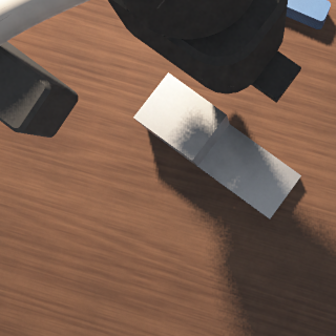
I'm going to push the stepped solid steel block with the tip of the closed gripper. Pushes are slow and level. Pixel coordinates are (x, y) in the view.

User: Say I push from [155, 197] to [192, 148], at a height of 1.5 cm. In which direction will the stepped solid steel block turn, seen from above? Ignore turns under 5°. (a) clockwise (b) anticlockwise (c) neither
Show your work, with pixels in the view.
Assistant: In the view, it goes mostly up.
The center of mass is at [202, 135].
The push's line passes through the center of mass.
Pushing up, through the center of mass, slides it with almost no turn.
Answer: c
